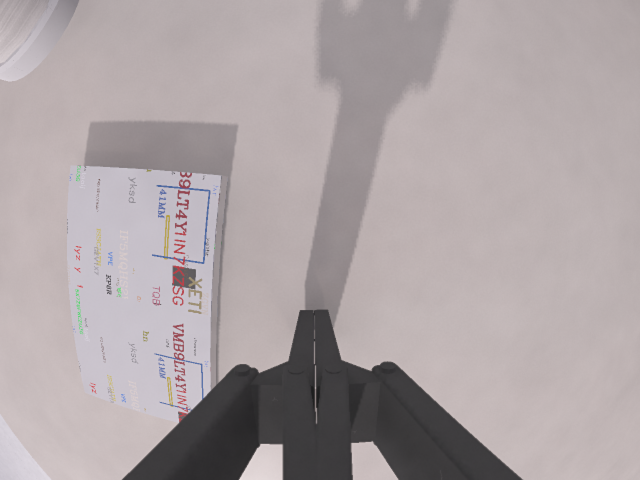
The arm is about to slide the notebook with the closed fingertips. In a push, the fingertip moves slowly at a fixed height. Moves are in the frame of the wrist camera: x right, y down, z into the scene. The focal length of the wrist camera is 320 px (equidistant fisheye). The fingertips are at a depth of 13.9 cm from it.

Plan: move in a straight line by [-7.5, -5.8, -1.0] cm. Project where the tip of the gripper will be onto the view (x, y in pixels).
[147, 204]

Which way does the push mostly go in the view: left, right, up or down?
left

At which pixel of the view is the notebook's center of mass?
[136, 303]

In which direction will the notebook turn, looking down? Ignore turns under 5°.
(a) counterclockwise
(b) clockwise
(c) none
a

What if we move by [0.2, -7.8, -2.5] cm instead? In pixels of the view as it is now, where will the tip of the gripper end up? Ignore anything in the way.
[317, 141]

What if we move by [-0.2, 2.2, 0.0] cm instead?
[309, 378]
